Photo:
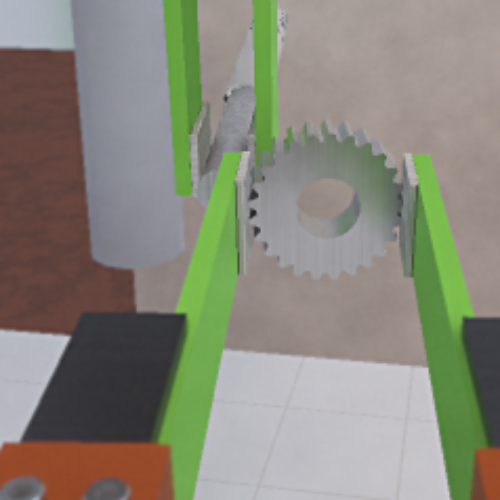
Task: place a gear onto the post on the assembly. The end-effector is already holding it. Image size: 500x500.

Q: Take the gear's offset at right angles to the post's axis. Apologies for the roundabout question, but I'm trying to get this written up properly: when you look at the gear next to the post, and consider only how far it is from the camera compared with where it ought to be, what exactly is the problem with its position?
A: It's too close to the camera
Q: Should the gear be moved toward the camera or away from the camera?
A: away from the camera
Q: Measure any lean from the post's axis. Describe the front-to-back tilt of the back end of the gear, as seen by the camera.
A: Leaning toward the camera
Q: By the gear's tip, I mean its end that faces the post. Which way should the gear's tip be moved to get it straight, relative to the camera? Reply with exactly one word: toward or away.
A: toward
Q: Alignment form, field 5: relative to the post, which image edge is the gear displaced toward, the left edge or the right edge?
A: Right edge
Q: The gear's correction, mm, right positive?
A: -21 mm
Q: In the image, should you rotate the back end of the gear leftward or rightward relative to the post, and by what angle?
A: Leftward, 5°
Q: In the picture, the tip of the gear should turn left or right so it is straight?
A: right
